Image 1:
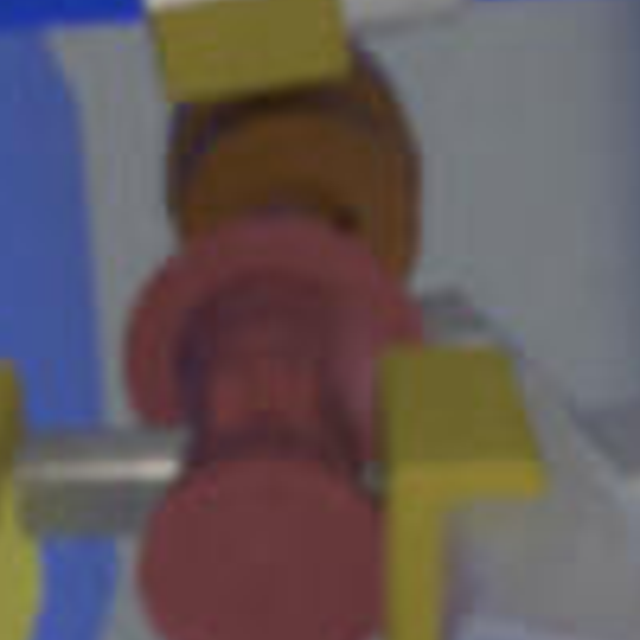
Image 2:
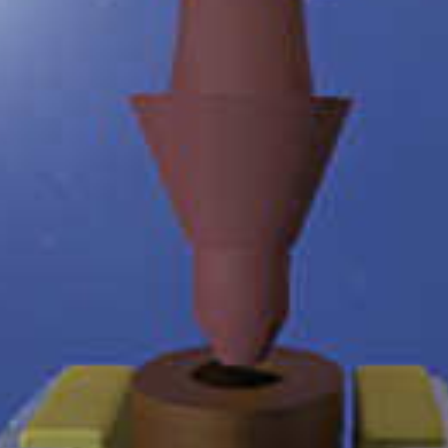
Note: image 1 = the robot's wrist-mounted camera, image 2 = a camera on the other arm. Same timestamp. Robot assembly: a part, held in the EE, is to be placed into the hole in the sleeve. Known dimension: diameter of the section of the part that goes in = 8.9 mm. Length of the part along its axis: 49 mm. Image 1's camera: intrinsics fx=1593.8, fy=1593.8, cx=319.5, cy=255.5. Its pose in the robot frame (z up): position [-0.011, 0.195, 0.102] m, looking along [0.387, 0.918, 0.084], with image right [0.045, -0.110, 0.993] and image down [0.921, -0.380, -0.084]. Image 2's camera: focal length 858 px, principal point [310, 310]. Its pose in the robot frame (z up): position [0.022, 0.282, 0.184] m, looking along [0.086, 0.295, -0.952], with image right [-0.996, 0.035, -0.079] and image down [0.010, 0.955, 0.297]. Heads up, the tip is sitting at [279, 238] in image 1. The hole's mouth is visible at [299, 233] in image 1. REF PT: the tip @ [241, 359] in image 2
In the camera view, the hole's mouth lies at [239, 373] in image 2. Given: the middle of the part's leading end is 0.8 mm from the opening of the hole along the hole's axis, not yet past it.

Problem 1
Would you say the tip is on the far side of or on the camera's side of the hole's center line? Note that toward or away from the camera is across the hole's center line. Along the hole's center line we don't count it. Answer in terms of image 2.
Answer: far side
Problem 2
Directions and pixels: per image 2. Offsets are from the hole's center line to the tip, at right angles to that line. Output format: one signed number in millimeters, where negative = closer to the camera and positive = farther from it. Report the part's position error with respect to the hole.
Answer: 1.6
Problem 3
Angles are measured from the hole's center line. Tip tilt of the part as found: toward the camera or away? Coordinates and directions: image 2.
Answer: As found, the tip is tilted 2.4° toward the camera.
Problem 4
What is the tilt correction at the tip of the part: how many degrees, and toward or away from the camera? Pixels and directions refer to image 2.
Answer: 2.4° away from the camera
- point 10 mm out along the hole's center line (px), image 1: [305, 279]
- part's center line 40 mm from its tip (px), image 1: [270, 485]
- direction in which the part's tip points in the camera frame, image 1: [-0.01, -0.35, 0.94]
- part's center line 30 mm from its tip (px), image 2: [242, 24]
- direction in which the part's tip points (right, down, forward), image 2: [-0.02, 0.98, 0.20]
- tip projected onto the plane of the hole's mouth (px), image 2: [241, 367]
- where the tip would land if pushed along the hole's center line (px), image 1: [279, 235]
